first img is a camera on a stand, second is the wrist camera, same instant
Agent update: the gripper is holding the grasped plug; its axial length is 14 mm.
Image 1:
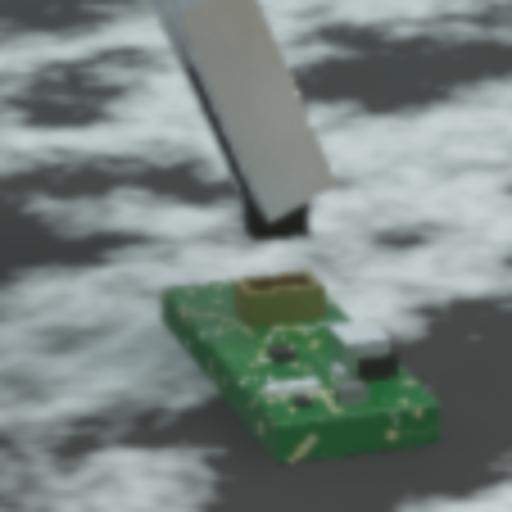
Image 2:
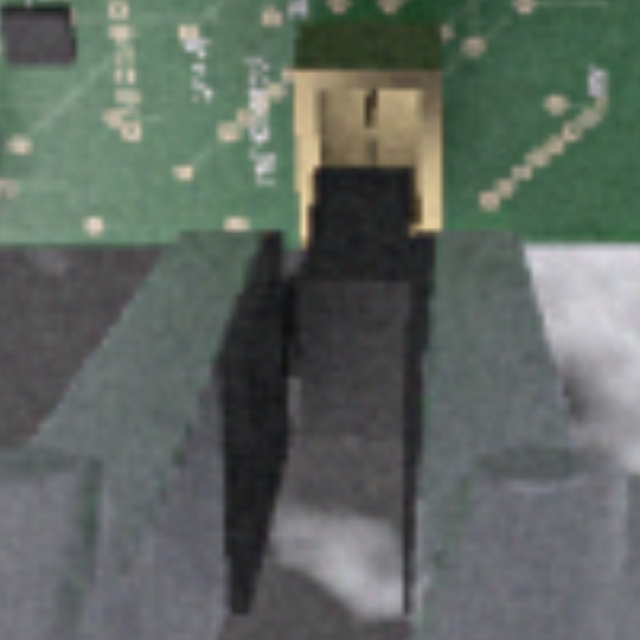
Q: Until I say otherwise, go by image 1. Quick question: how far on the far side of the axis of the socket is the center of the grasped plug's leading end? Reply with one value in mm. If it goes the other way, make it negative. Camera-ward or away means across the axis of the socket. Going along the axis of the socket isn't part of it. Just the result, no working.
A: 0.0
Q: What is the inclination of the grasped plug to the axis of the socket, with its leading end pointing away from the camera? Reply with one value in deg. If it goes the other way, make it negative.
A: 0
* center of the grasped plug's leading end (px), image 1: (277, 235)
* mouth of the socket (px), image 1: (279, 281)
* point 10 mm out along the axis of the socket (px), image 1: (277, 231)
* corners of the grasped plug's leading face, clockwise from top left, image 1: (243, 233), (301, 227), (311, 237), (253, 243)
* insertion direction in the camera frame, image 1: [0.04, 0.98, 0.20]
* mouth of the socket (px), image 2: (369, 159)
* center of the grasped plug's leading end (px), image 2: (365, 233)
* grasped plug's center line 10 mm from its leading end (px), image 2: (359, 321)
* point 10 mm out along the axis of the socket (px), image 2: (364, 240)
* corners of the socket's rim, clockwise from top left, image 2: (315, 88), (419, 88), (421, 227), (322, 227)
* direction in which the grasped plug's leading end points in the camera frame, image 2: [0.00, -0.61, 0.79]
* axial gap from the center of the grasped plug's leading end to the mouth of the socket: 9.2 mm
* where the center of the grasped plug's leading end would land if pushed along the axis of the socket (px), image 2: (369, 159)
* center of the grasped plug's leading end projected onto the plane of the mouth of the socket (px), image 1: (279, 281)
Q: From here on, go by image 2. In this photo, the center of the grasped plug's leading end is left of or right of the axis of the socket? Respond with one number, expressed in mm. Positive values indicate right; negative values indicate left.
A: 0.0
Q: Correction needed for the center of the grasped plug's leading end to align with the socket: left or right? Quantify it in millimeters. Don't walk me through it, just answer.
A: 0.0 mm
